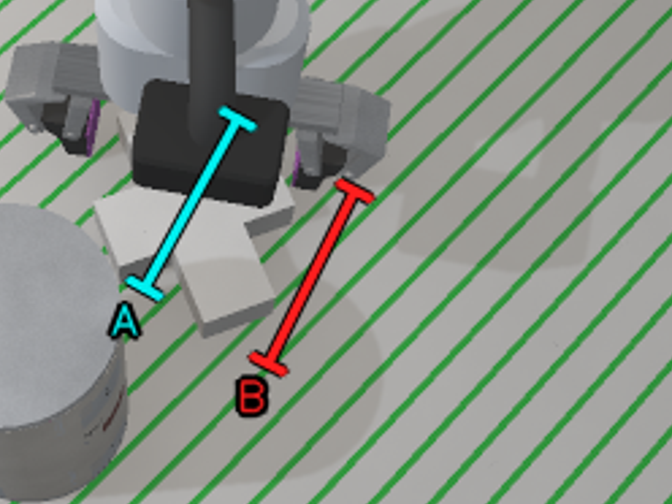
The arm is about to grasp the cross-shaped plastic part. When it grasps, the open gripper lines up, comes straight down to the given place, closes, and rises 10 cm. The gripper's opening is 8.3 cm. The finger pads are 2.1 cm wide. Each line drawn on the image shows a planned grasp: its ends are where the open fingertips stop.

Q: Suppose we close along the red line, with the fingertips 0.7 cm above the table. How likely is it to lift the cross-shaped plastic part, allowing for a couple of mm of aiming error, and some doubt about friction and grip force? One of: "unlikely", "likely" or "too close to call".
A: unlikely
